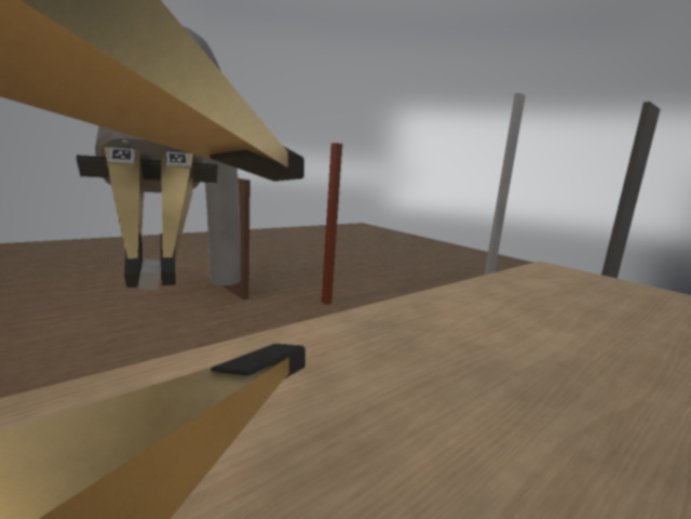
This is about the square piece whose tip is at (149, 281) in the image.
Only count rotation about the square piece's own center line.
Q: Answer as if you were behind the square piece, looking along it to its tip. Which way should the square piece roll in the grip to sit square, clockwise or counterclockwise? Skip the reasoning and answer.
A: Clockwise
